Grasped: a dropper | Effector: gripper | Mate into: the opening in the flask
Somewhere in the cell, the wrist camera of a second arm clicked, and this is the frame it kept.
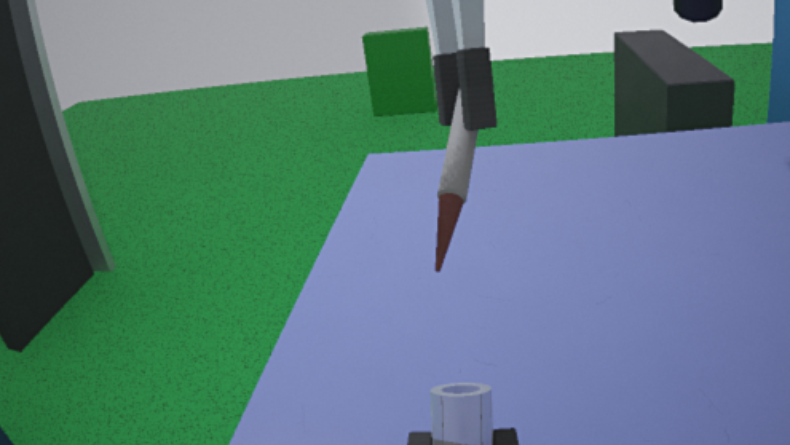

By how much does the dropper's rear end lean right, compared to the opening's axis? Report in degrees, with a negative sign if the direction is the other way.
11

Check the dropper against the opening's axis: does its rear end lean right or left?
right

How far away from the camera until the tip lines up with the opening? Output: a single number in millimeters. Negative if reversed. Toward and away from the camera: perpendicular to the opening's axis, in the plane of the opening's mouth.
1.7

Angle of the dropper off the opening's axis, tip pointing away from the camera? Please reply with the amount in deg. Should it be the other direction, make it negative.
-28

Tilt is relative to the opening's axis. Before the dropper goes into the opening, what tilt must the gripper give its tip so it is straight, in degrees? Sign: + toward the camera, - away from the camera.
-28°
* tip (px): (437, 271)
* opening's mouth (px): (460, 389)
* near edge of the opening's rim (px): (461, 393)
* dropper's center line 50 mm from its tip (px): (462, 140)
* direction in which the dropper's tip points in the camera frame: [-0.18, 0.71, -0.68]
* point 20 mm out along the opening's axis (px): (458, 322)
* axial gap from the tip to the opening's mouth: 35.4 mm
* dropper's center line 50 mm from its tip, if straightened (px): (431, 102)
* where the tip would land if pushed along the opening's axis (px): (441, 391)
